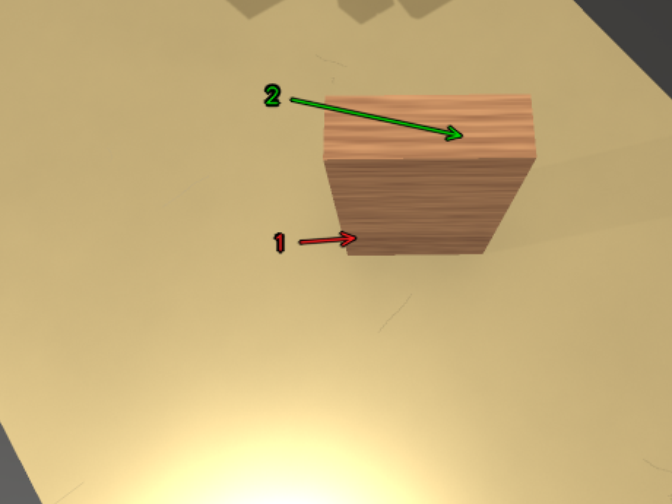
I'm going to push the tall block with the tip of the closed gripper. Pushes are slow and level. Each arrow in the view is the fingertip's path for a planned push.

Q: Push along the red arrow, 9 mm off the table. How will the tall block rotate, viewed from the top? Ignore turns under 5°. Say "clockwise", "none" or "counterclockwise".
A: none
